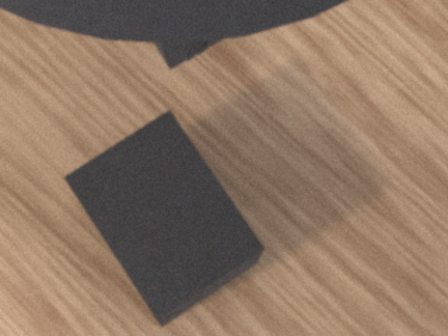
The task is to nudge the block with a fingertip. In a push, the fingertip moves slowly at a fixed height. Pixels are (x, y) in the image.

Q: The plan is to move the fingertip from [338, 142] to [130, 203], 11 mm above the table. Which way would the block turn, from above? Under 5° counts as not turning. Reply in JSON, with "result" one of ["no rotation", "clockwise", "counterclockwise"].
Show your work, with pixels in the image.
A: In the image, it goes mostly left.
The center of mass is at [165, 223]. Projected to the push's height, it's at [166, 227].
The push's line passes above the center of mass.
Pushing left, above the center of mass, turns it counterclockwise.
Answer: {"result": "counterclockwise"}
